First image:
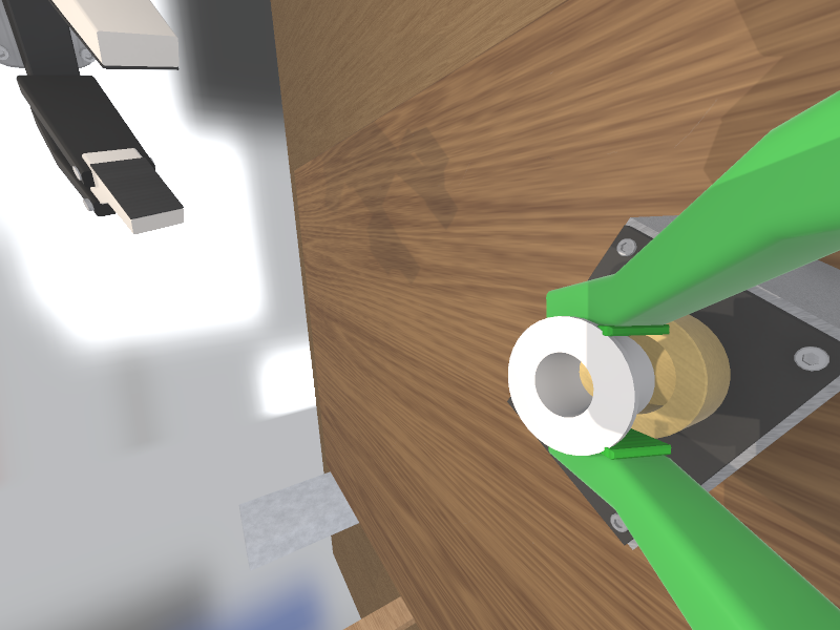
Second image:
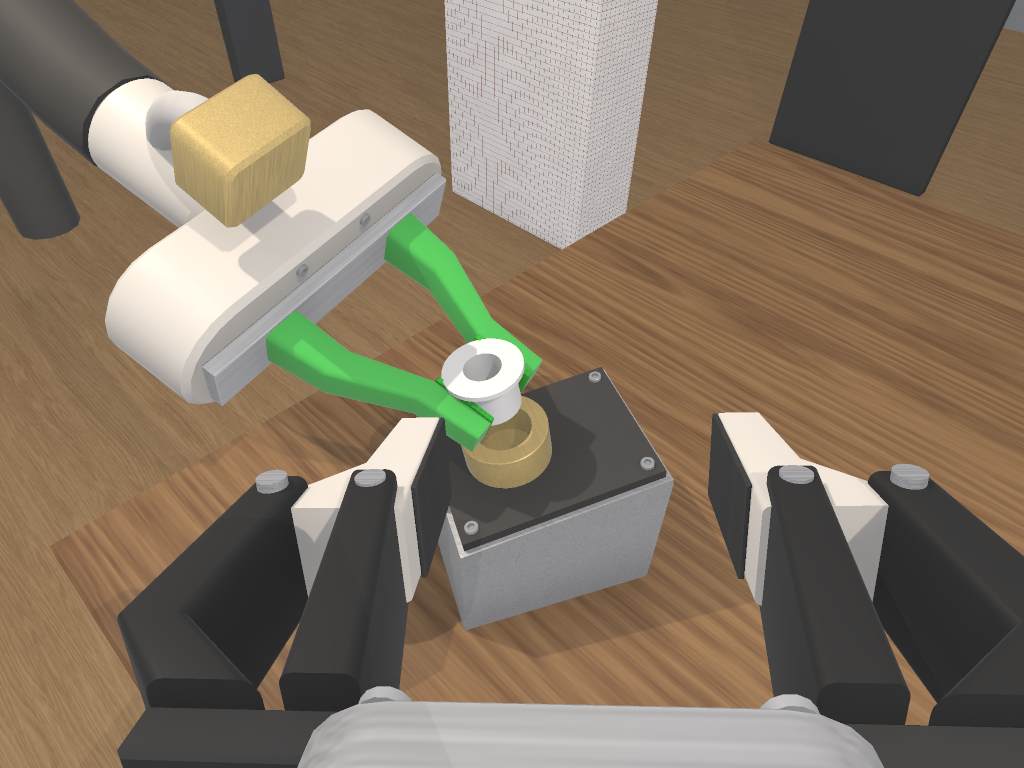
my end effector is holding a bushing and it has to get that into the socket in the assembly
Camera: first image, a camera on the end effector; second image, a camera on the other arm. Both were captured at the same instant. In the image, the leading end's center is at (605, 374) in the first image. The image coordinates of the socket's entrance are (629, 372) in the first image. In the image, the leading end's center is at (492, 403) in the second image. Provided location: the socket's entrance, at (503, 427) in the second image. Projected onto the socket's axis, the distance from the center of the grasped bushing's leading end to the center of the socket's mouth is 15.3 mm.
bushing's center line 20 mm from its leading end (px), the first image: (562, 384)
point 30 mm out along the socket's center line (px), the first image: (567, 386)
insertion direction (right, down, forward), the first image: [0.82, -0.02, 0.57]
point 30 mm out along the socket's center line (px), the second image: (491, 376)
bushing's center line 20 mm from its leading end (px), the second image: (482, 367)
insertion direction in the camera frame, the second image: [0.13, 0.68, 0.72]
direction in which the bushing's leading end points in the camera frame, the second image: [0.17, 0.69, 0.70]
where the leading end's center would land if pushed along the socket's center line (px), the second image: (498, 428)
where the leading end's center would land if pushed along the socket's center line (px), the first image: (635, 368)
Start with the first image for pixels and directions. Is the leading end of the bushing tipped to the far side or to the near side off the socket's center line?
far side
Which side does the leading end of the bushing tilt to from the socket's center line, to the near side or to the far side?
far side
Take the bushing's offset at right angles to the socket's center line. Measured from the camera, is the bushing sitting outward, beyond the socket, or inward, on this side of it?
Inward
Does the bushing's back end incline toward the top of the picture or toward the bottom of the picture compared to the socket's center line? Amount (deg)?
down, 0.6°
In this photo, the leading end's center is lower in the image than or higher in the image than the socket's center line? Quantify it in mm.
higher, 0.8 mm
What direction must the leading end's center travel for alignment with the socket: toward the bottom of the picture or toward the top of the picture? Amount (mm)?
down, 0.8 mm
